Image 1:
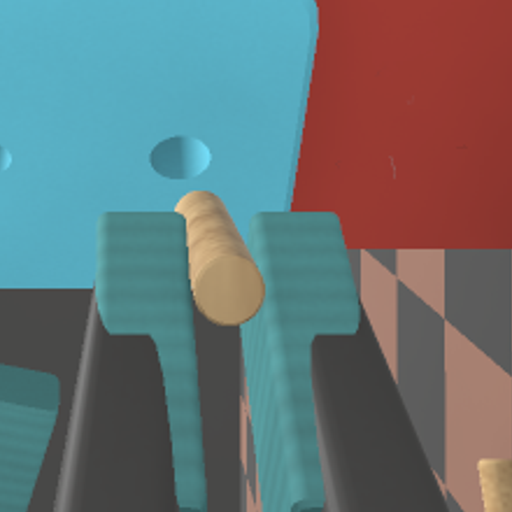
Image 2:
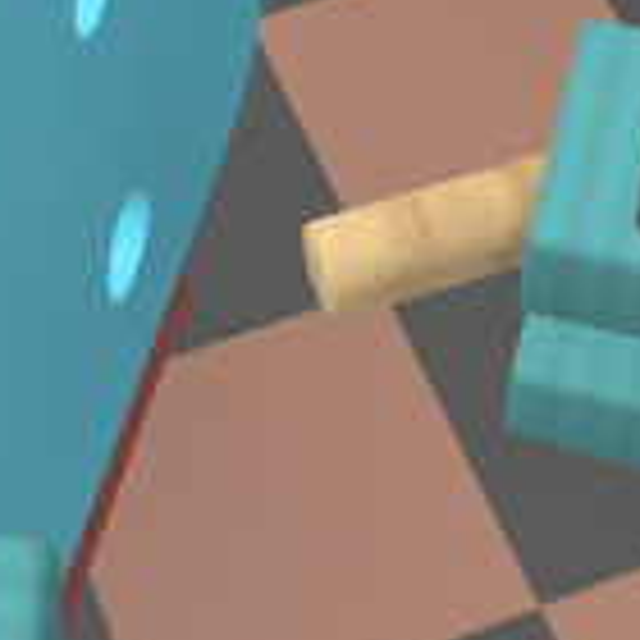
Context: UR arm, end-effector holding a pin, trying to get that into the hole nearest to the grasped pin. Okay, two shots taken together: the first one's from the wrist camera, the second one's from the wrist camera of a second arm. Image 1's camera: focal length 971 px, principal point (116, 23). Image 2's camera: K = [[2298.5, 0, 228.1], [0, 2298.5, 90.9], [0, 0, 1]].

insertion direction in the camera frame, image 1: [0.00, -0.60, 0.80]
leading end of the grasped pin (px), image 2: (317, 272)
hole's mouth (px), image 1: (180, 158)
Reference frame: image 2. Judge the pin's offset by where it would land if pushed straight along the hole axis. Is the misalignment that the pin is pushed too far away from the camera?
Yes
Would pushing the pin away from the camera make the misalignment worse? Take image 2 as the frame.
Yes
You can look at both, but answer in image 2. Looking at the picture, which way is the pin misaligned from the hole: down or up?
Up
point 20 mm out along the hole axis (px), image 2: (412, 306)
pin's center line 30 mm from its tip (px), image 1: (227, 286)
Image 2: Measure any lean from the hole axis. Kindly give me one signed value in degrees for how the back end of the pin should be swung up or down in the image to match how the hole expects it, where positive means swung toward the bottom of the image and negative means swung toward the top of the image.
+29°
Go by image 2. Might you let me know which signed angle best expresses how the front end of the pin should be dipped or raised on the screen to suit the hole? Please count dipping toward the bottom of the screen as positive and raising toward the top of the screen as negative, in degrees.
-29°
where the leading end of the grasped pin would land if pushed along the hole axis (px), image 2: (140, 232)
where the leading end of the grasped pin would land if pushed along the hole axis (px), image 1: (194, 147)
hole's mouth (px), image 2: (129, 241)
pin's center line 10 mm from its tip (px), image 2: (453, 232)
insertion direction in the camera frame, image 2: [-0.96, -0.20, 0.21]
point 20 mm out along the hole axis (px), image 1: (188, 271)
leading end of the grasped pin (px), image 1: (200, 216)
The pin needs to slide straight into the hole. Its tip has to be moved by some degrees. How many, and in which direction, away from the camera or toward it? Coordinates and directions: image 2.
20 degrees, away from the camera.
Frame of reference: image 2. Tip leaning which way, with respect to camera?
Toward the camera.
